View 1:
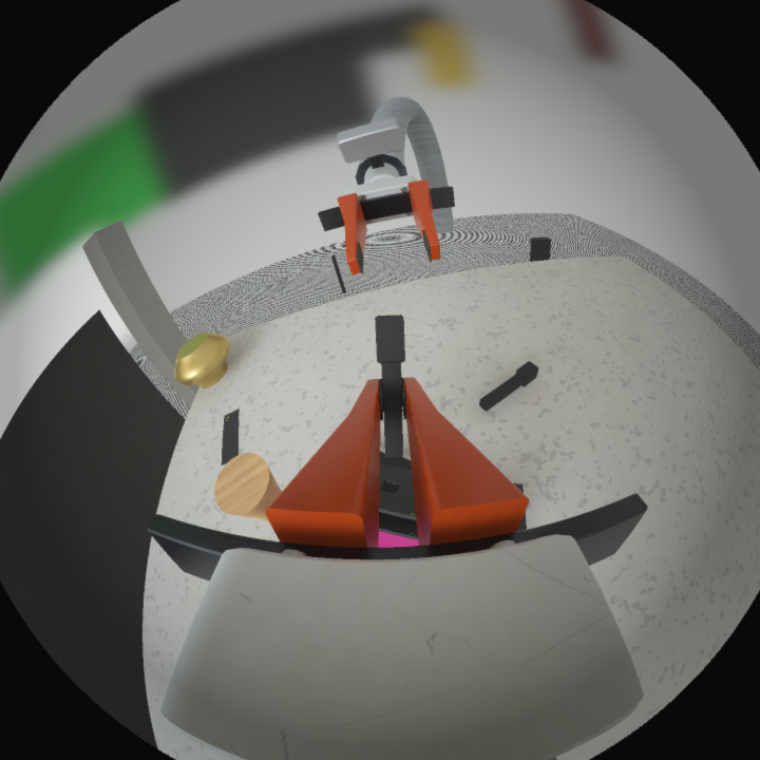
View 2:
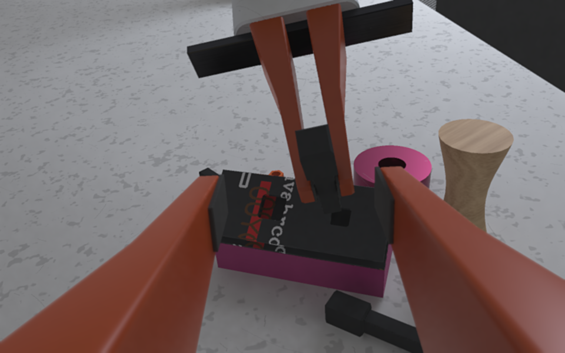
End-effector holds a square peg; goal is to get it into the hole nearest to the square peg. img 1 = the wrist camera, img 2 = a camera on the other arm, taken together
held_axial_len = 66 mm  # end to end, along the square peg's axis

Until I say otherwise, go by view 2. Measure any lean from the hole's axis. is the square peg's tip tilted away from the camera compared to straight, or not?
yes
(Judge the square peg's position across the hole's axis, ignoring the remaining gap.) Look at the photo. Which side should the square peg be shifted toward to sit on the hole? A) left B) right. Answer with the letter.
B
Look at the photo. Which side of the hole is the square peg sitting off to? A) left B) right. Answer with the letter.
A
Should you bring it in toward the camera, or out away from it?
Out away from it
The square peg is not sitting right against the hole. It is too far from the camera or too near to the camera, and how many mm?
Too near to the camera, by 1 mm.
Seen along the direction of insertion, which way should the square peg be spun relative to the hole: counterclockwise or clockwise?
It should be spun clockwise.
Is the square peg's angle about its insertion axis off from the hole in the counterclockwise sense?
Yes.
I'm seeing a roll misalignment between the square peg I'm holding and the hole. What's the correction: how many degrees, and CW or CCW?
21° CW
